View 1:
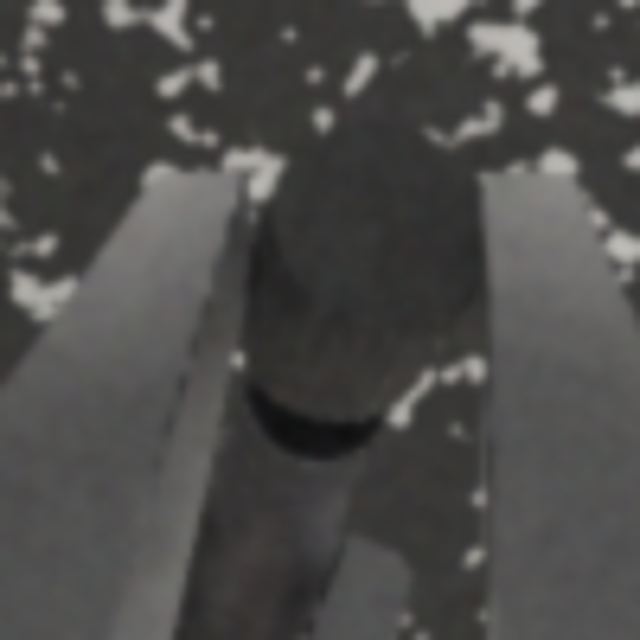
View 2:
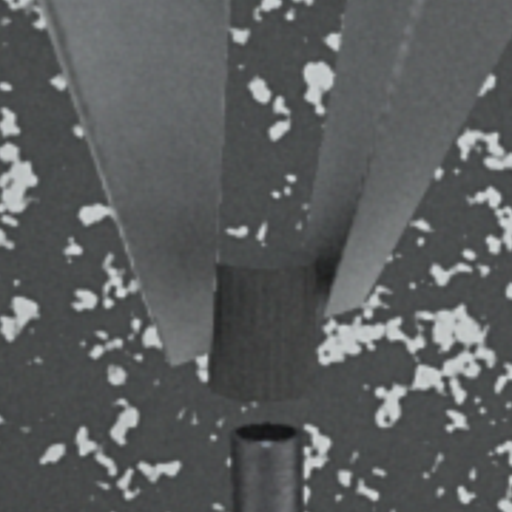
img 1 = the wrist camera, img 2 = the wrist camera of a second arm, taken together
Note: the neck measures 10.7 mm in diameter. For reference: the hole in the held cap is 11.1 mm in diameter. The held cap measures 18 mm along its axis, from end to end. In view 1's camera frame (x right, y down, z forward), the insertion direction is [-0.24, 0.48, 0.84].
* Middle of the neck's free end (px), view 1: (315, 397)
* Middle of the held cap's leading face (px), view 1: (334, 326)
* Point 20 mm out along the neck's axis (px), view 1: (371, 269)
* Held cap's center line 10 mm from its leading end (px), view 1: (361, 270)
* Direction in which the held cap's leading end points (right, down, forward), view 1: [-0.24, 0.42, 0.88]
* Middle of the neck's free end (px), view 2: (266, 432)
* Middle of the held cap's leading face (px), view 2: (261, 385)
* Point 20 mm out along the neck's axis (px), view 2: (264, 287)
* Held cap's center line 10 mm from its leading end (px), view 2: (261, 314)
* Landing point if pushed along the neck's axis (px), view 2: (261, 426)
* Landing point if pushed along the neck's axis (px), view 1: (318, 363)

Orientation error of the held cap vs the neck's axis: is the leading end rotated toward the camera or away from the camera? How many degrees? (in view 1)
4° away

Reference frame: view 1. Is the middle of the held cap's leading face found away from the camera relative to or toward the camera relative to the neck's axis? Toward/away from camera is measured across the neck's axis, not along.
Away
